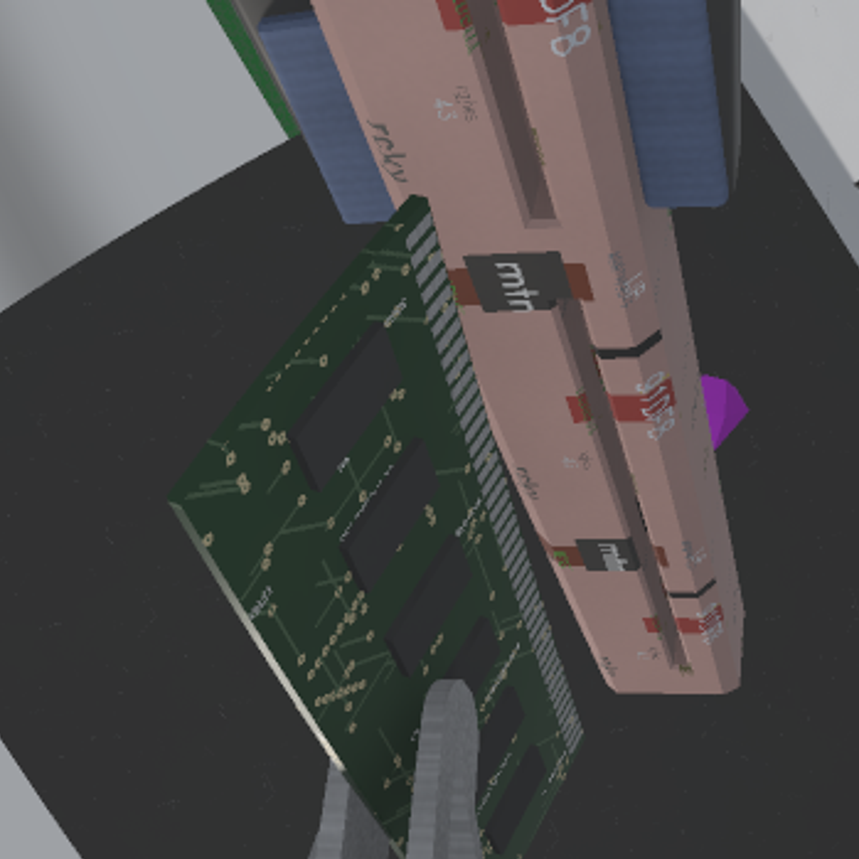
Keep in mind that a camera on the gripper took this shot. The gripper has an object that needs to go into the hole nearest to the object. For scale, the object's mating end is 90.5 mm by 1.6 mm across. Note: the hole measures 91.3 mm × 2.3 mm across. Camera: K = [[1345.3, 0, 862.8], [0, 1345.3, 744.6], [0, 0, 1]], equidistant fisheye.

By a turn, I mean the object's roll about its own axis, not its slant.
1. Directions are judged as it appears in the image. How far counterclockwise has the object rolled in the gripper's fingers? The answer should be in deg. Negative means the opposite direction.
-2

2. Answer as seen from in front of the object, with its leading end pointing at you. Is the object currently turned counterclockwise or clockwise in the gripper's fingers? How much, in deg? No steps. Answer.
counterclockwise, 2 deg
